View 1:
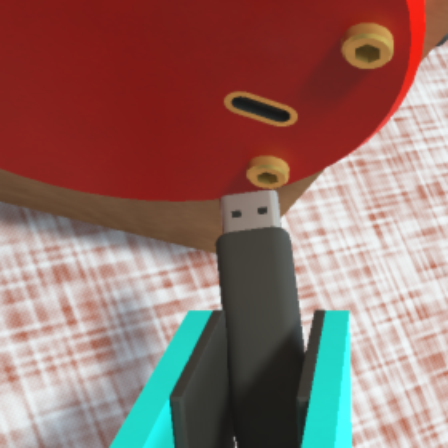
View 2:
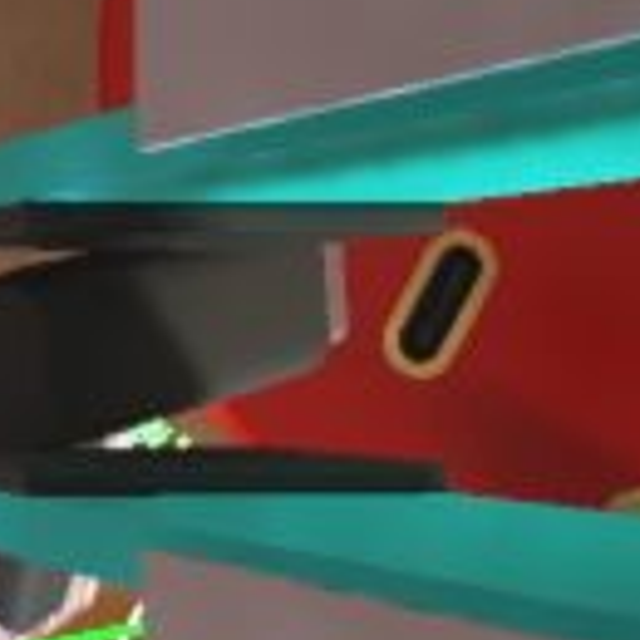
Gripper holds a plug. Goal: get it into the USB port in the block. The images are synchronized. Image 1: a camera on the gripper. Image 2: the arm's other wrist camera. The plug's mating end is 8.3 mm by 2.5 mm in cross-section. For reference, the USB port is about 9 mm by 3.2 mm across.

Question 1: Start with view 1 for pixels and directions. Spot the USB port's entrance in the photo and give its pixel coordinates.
[261, 109]

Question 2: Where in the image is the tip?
[248, 195]

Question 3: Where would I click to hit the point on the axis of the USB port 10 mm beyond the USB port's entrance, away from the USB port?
[257, 168]

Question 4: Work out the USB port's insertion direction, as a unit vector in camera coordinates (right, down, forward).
[0.00, -0.93, 0.37]

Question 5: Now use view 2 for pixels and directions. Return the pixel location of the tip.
[328, 279]

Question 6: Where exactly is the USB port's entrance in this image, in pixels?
[439, 304]

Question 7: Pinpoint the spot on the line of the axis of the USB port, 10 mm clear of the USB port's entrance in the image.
[383, 302]

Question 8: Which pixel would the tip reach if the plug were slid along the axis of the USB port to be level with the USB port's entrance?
[403, 282]

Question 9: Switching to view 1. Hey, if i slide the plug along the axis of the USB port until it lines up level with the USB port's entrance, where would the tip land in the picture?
[253, 120]

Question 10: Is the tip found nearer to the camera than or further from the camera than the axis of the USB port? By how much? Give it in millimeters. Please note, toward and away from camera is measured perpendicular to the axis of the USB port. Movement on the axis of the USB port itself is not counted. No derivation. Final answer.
further, 3 mm

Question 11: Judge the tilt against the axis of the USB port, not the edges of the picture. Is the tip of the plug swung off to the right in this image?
No.

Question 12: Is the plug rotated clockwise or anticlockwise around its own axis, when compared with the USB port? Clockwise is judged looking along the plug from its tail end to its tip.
anticlockwise

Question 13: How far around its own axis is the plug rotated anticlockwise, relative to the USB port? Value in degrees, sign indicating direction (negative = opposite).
30

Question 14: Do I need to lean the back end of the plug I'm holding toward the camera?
Yes.

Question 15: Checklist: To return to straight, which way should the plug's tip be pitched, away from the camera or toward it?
The tip should be pitched 3° away from the camera.
